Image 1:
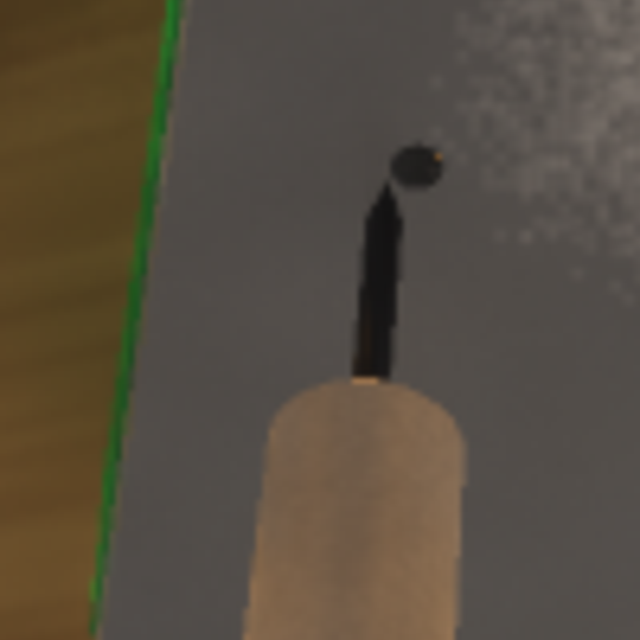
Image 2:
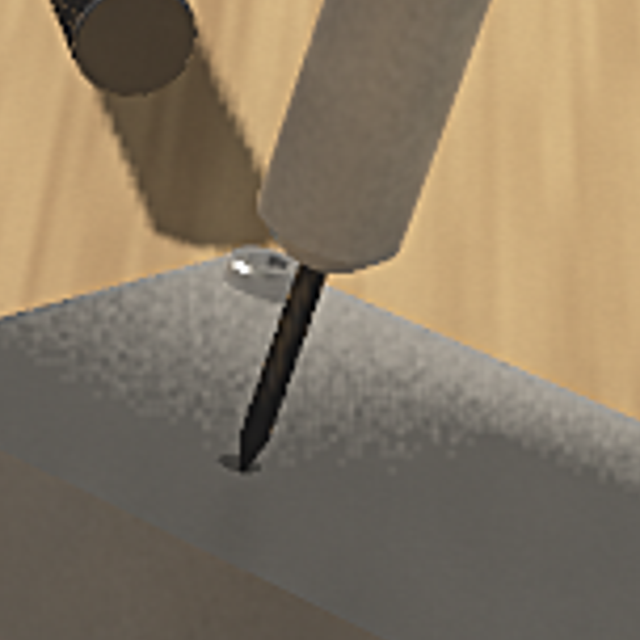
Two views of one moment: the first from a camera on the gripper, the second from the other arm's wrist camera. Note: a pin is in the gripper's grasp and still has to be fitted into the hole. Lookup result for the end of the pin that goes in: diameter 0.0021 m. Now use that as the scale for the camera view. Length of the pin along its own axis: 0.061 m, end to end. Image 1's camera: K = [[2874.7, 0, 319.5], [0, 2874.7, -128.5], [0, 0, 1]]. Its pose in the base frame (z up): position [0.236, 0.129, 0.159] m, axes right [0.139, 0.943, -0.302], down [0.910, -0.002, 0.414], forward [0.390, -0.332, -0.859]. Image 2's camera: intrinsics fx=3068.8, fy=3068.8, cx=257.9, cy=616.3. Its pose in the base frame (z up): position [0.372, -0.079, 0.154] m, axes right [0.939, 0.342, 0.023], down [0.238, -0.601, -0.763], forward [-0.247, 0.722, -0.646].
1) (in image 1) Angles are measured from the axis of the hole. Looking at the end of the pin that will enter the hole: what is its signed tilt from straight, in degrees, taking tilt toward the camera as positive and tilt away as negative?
8°
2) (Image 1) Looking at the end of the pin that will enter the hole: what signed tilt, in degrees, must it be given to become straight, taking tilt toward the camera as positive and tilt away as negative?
-8°
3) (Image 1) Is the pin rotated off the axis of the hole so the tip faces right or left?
Right
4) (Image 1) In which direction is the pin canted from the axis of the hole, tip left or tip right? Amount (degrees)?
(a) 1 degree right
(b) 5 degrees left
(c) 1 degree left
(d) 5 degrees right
d
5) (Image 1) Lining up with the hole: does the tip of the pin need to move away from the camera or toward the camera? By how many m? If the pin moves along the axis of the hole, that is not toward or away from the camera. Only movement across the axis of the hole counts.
0.0010 m toward
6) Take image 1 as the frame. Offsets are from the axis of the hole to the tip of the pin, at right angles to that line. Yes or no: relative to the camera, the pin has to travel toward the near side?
Yes
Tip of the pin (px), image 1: (387, 184)
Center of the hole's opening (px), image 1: (417, 167)
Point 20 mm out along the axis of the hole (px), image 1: (429, 392)
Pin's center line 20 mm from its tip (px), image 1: (365, 451)
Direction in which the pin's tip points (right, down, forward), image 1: [0.07, -0.59, 0.80]
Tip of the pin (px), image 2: (242, 472)
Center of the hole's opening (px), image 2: (239, 463)
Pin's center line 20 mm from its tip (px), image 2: (329, 221)
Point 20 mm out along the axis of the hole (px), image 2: (299, 192)
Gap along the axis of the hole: 0.0002 m
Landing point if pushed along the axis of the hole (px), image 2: (241, 475)
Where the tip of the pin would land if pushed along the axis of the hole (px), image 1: (387, 183)
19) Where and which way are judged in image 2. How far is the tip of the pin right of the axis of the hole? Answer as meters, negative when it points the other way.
+0.0003
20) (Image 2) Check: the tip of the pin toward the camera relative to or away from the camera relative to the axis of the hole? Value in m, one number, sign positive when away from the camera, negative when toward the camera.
-0.0020
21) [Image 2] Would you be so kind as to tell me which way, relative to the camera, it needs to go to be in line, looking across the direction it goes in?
Away from the camera
